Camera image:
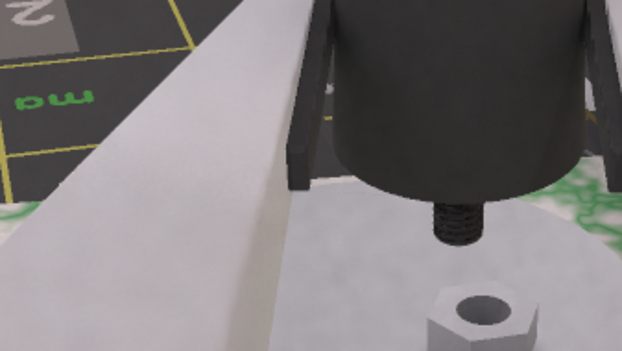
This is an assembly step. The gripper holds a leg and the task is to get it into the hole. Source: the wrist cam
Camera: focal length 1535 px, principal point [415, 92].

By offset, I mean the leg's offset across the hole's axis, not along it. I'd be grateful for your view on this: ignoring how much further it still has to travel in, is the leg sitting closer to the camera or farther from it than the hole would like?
farther
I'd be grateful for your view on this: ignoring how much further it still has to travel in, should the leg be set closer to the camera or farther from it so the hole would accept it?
closer
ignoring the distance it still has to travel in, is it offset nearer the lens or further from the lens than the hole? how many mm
further from the lens, 1 mm
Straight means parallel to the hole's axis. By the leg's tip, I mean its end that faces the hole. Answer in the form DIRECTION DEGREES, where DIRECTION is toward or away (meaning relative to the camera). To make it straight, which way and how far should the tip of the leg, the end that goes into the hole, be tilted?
toward 4.2
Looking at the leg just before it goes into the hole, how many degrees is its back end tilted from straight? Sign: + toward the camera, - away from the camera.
+4.2°
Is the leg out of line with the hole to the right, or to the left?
left
